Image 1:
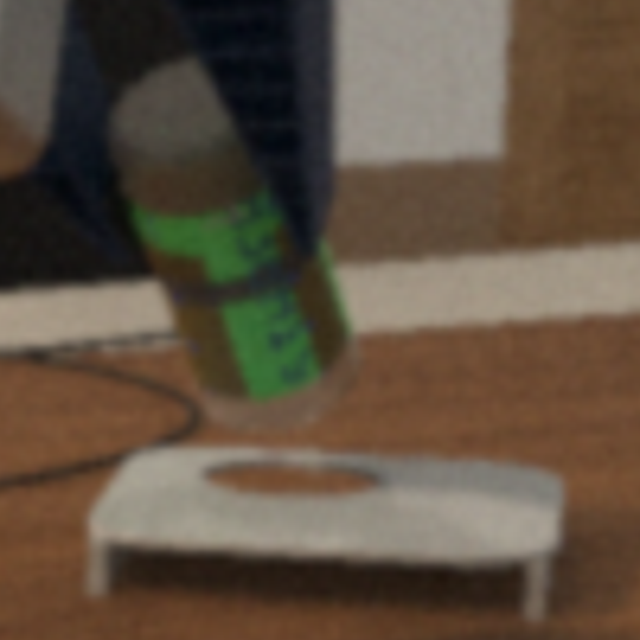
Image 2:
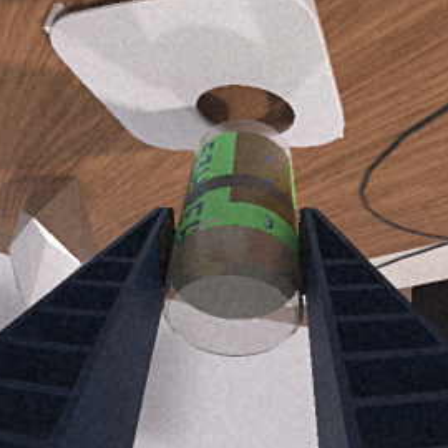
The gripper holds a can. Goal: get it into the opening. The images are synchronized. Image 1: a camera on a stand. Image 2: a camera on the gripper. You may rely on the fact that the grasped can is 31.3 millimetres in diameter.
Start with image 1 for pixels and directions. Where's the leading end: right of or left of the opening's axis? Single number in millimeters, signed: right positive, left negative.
-2.1
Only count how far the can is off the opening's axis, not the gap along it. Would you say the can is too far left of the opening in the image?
Yes
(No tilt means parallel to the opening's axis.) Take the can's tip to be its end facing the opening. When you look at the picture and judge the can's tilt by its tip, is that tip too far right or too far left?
The tip is too far right.
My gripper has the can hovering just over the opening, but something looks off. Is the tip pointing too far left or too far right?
Too far right.
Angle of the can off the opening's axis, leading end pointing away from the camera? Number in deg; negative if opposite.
30
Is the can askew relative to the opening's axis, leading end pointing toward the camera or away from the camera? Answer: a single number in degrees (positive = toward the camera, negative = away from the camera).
-30
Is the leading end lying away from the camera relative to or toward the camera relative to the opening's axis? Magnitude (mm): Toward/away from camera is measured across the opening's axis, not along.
Toward, 0.6 mm
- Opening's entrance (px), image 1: (291,477)
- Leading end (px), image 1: (283,384)
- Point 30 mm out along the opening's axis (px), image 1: (296,322)
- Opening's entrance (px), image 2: (245,113)
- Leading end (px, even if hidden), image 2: (243,159)
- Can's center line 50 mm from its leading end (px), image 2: (235,265)
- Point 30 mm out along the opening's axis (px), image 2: (232,194)
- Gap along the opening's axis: 18.1 mm
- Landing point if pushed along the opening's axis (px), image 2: (250,112)
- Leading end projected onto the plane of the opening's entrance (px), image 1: (280,477)
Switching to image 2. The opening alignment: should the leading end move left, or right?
Left
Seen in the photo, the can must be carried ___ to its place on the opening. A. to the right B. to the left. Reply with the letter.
B
